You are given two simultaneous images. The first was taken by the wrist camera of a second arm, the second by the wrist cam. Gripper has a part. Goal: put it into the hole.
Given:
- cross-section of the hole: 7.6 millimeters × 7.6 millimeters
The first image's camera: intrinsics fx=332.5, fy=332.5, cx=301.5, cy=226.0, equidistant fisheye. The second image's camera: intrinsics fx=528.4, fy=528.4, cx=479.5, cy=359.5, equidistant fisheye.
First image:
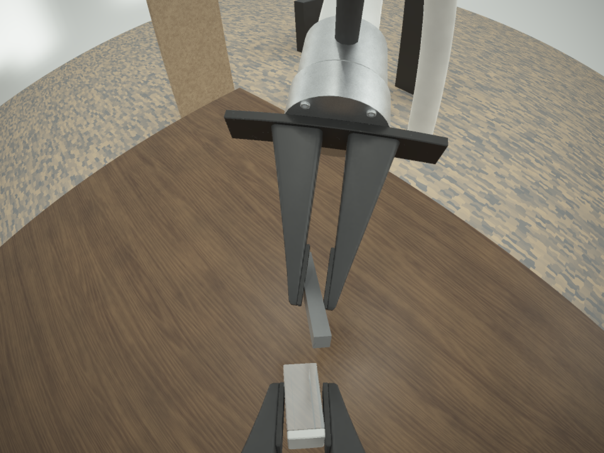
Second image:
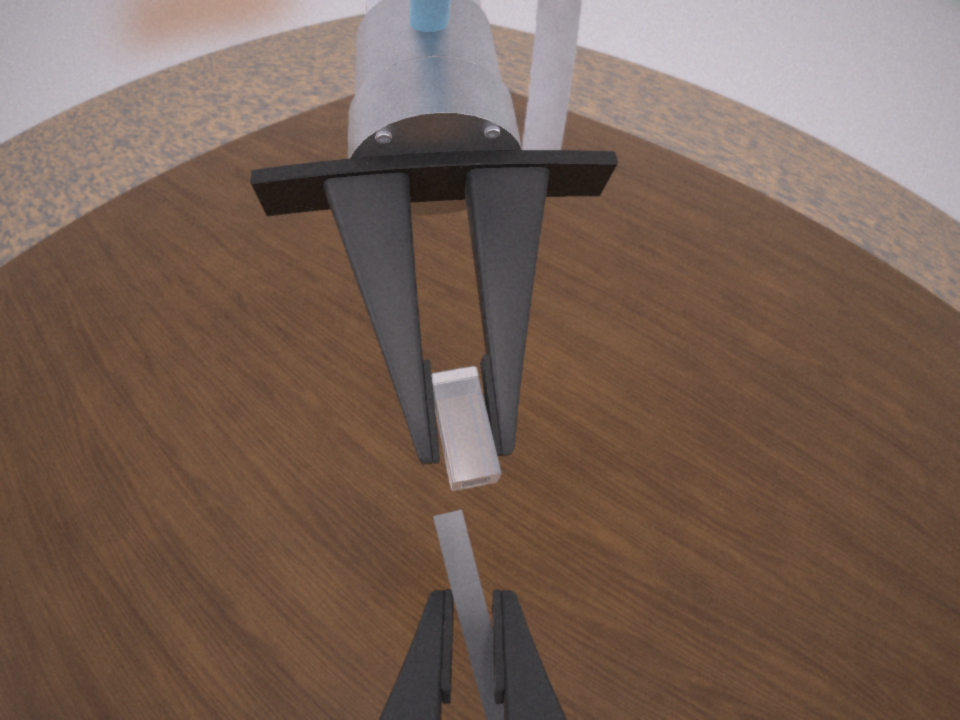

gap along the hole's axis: 0.8 cm
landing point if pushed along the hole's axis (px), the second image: [441, 482]
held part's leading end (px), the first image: [322, 342]
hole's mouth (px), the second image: [475, 482]
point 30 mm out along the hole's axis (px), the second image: [499, 586]
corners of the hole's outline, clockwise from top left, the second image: [462, 482], [490, 477], [487, 482], [461, 487]
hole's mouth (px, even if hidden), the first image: [299, 372]
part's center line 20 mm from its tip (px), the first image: [315, 309]
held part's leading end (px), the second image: [447, 513]
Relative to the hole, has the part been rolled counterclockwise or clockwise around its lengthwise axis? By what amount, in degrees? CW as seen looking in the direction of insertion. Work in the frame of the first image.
2 degrees counterclockwise
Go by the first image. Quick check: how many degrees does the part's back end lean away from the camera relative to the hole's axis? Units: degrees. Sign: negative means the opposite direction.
5
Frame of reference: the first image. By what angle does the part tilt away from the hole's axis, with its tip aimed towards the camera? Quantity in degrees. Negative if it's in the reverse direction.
5
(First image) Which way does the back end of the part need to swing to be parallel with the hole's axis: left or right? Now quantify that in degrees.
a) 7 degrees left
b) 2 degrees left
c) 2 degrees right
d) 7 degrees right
c
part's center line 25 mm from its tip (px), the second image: [471, 606]
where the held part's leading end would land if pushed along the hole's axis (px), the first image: [324, 358]
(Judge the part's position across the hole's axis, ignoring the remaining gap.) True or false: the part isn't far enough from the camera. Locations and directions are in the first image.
True
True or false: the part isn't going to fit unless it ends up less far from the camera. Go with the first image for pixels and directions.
False
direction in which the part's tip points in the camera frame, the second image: [-0.24, -0.92, 0.31]
